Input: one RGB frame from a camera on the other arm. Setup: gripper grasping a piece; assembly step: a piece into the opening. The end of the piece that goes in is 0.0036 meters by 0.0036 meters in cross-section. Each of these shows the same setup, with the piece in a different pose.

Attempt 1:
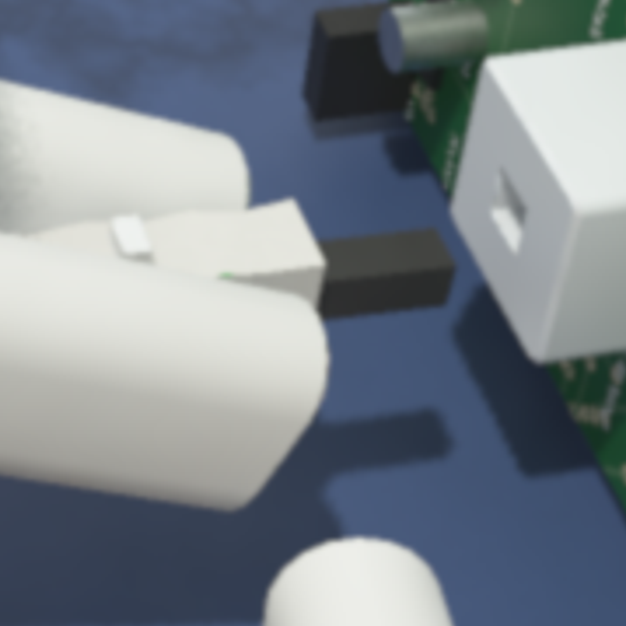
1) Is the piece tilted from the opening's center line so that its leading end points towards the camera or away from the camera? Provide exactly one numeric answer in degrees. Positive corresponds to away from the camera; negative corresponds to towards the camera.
+2

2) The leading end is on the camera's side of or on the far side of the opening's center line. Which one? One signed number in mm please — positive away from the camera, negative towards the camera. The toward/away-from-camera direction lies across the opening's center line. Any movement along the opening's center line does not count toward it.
-3

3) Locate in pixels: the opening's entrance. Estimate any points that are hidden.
[508, 210]

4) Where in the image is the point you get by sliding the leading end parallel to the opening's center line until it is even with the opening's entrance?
[534, 253]

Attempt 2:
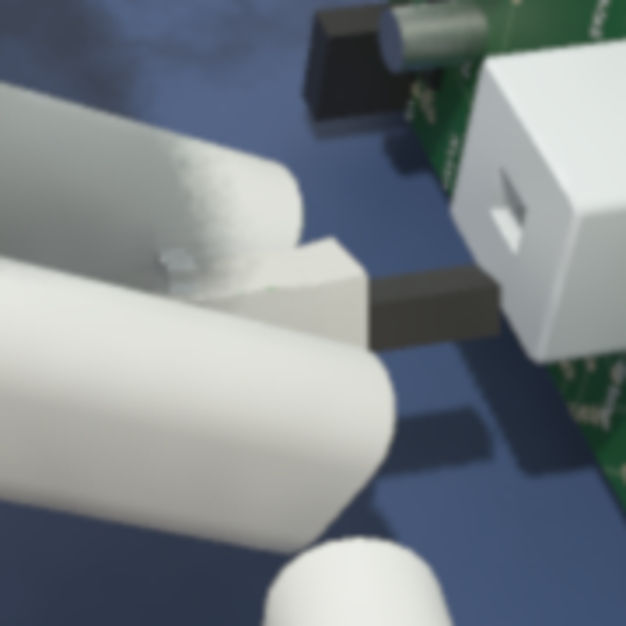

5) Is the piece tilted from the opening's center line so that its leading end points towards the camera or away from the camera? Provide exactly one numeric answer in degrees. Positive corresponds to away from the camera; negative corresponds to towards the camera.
0

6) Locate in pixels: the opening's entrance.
[508, 210]

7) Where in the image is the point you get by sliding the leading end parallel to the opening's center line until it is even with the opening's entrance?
[517, 294]

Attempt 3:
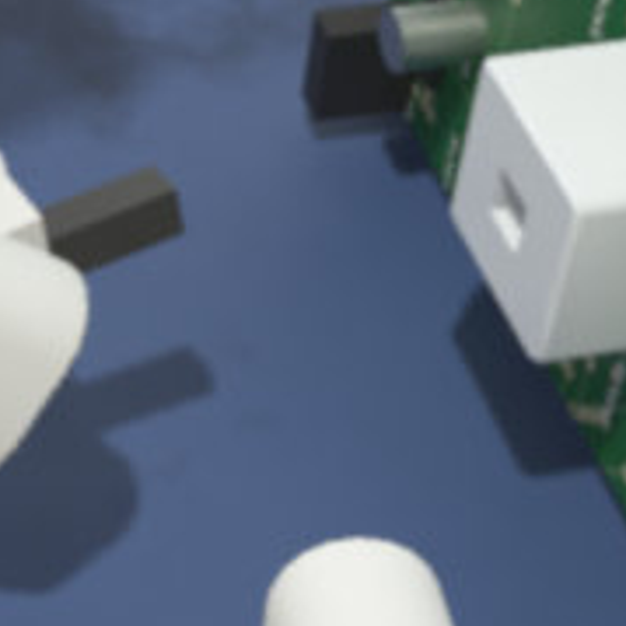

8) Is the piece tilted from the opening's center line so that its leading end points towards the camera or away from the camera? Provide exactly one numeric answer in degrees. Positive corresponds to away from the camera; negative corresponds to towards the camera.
+2

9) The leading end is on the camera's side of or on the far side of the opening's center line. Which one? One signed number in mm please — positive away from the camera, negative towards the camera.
+4

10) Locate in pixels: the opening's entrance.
[508, 210]

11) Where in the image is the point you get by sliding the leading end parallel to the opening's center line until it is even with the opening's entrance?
[477, 156]

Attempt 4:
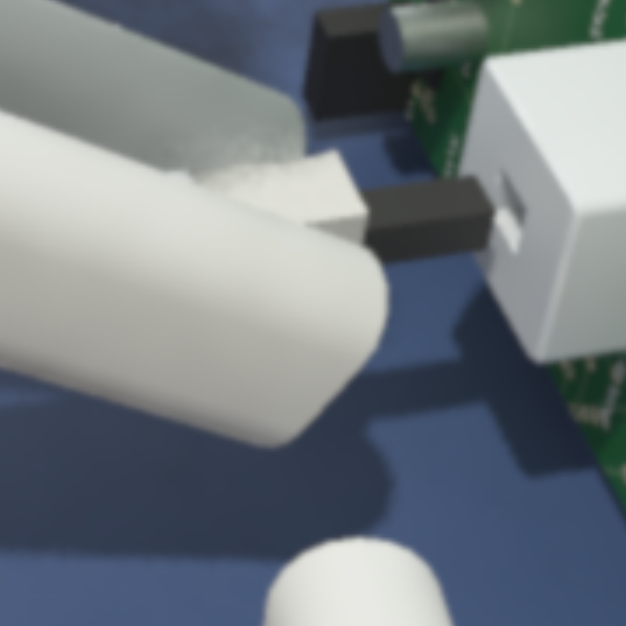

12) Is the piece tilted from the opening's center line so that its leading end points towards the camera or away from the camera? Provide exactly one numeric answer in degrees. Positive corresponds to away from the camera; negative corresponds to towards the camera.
0

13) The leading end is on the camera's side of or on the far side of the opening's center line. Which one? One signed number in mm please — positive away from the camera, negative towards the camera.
0

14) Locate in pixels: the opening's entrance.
[508, 210]

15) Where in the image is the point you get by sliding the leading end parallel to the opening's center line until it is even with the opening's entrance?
[507, 208]

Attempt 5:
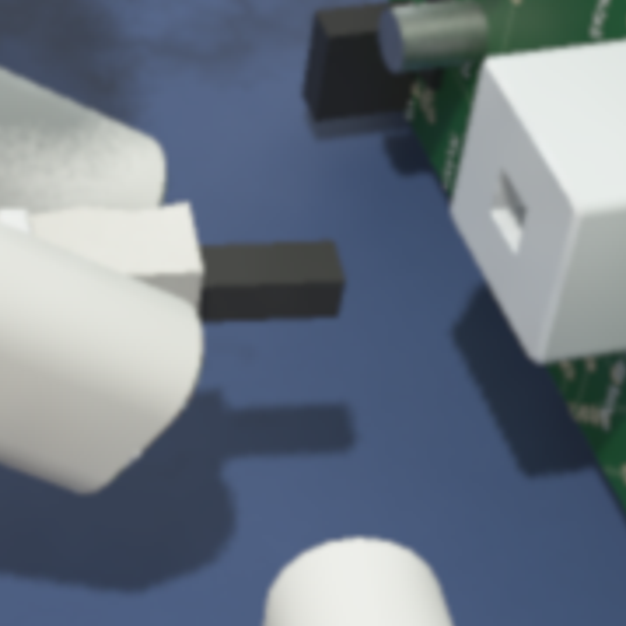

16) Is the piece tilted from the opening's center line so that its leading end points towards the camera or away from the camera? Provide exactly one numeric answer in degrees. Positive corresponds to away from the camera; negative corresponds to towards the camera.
-5

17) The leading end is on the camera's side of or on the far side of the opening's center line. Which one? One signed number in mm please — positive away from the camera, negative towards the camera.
+1

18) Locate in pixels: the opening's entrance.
[508, 210]

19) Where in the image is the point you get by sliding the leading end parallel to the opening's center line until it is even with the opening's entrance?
[512, 253]

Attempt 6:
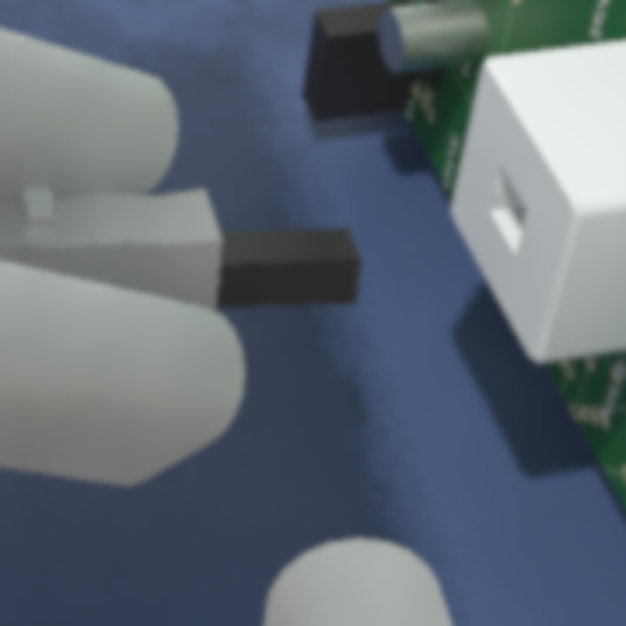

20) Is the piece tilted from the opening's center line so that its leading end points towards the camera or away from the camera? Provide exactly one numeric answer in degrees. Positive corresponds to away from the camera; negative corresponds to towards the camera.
-4

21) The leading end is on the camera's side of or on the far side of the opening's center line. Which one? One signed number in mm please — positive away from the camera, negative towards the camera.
+3

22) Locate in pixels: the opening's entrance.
[508, 210]

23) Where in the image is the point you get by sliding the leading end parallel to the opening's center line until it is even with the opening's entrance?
[494, 245]

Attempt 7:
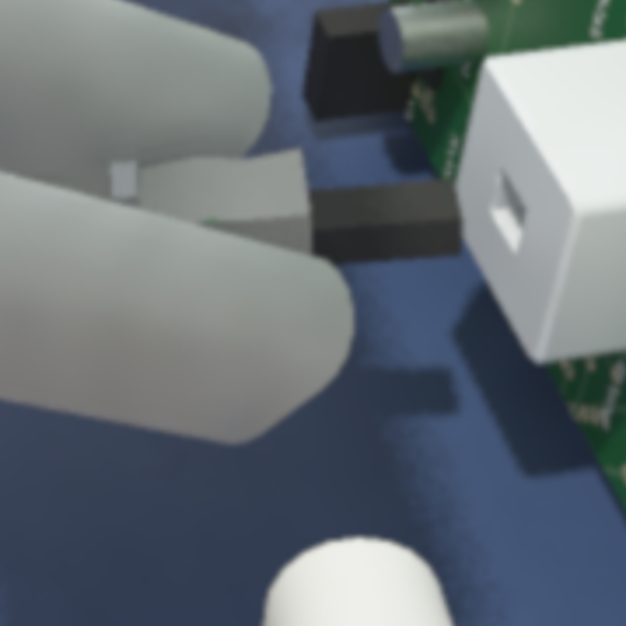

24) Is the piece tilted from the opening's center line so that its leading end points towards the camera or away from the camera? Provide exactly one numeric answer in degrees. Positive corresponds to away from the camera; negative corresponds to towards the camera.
-16

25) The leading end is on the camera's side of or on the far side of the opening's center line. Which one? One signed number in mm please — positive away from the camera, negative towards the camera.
-1

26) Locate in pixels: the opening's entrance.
[508, 210]

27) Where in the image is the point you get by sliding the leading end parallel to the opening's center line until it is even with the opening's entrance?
[515, 209]

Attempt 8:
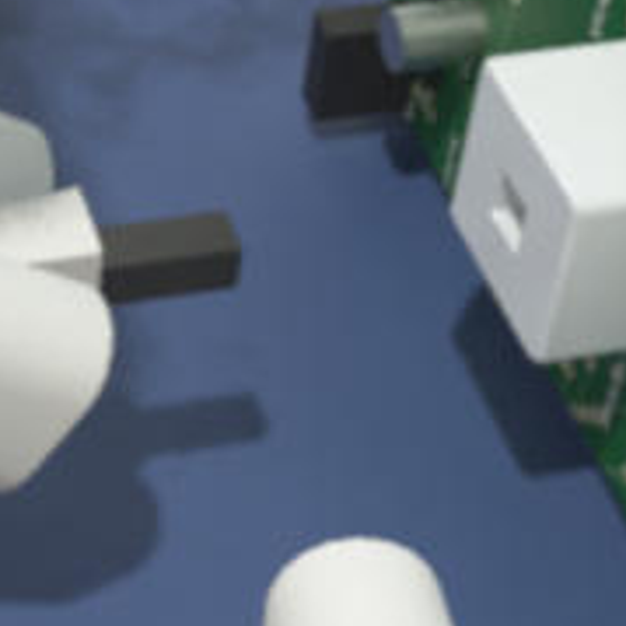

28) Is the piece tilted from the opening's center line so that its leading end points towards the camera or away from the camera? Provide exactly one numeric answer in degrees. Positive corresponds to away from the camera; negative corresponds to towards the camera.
0

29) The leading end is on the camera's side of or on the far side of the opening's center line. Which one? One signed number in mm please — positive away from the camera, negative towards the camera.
0

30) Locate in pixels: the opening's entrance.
[508, 210]

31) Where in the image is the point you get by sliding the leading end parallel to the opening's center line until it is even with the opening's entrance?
[508, 210]
